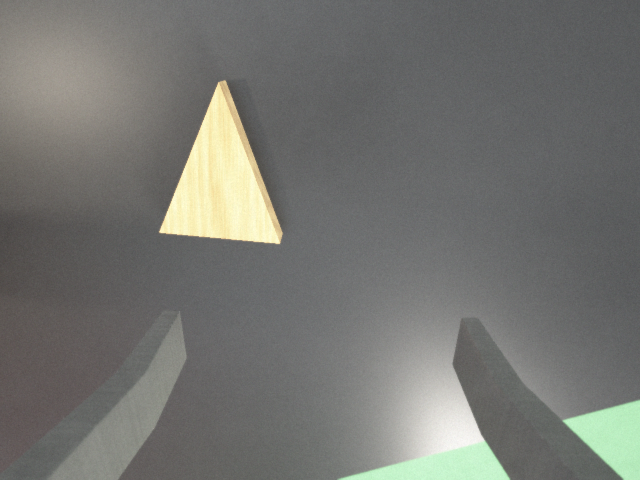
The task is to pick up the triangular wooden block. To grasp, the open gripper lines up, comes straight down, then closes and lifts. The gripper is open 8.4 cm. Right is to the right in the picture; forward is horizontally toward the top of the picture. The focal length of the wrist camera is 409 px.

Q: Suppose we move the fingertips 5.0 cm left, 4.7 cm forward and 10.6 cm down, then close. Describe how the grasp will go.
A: It's held firmly, and lifts cleanly.

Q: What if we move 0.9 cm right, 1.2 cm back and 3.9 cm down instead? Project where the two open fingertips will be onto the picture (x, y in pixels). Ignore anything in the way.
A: (240, 298) and (446, 302)

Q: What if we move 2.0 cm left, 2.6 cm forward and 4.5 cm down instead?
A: (160, 206) and (380, 211)

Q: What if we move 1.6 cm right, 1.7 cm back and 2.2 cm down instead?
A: (251, 336) and (476, 341)
